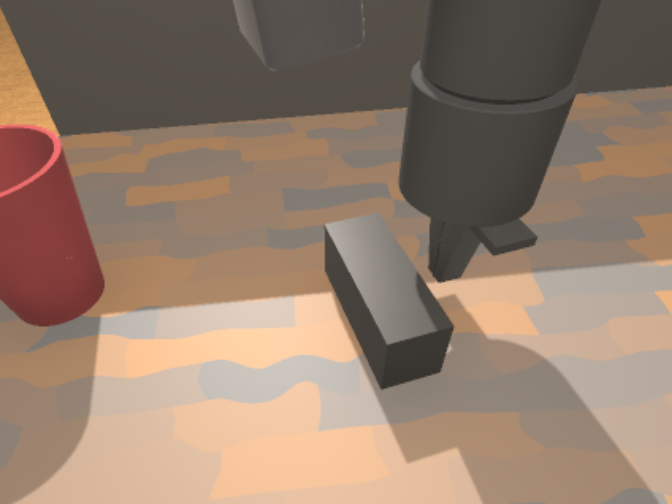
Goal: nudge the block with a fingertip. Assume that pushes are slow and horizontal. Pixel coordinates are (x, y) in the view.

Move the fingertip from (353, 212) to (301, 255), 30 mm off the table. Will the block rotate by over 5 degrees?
Yes.
